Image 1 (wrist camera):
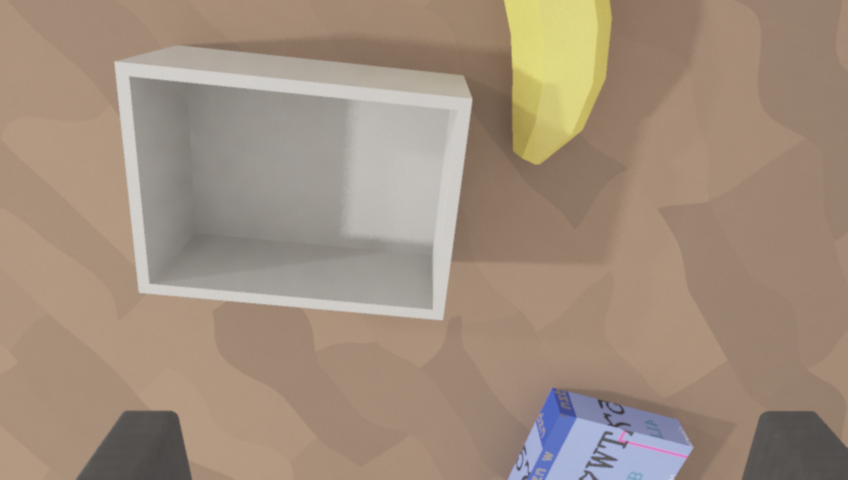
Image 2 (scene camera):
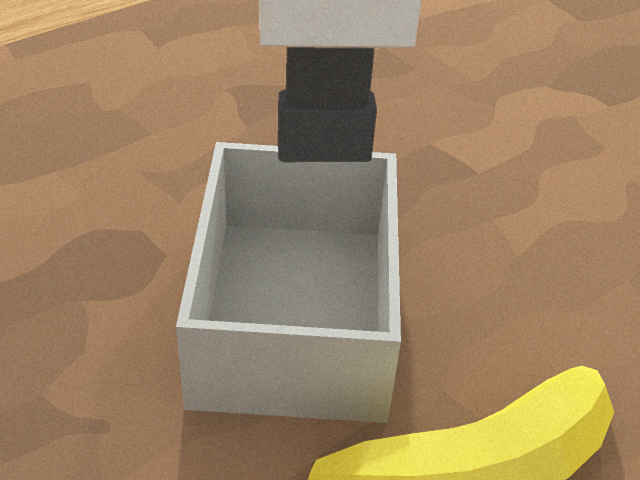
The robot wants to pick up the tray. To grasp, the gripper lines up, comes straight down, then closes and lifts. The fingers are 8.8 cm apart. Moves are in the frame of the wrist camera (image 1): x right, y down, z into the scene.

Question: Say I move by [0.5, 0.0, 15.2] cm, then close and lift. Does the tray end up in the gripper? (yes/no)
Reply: no
